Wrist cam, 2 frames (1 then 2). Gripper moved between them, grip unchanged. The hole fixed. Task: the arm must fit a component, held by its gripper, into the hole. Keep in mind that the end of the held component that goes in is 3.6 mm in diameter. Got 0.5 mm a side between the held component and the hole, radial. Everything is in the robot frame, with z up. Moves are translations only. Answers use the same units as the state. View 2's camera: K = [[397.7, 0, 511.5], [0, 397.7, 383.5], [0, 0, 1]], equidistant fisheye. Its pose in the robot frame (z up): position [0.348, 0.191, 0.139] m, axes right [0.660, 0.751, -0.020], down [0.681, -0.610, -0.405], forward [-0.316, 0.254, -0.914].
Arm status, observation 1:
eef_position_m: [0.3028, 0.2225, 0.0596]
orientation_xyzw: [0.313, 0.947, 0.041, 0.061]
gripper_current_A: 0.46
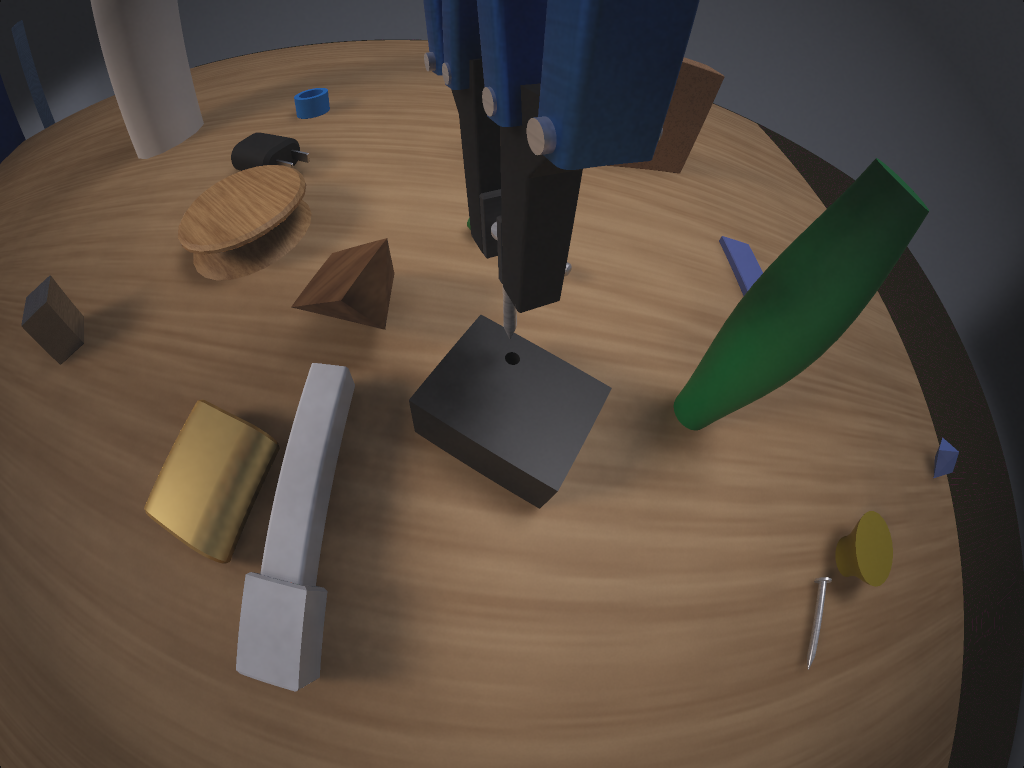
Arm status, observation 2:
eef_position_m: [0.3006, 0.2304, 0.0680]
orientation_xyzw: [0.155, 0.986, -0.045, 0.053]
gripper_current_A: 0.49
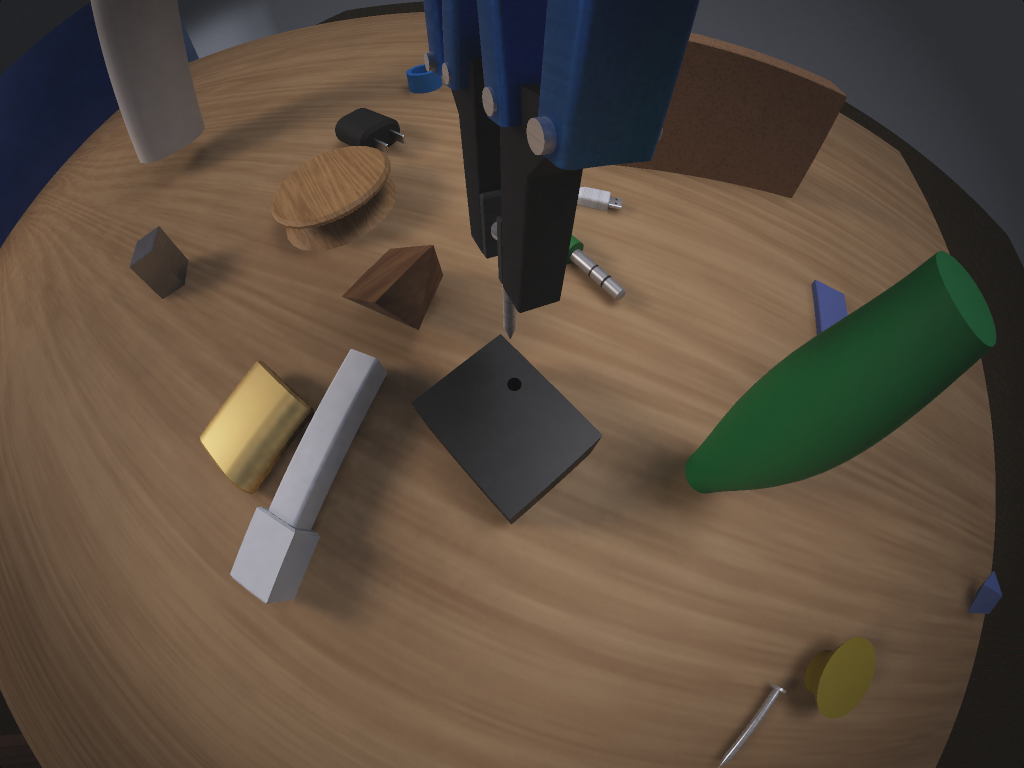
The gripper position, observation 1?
[0.3028, 0.2225, 0.0596]
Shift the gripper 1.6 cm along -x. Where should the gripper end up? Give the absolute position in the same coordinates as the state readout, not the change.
[0.2846, 0.2304, 0.0680]
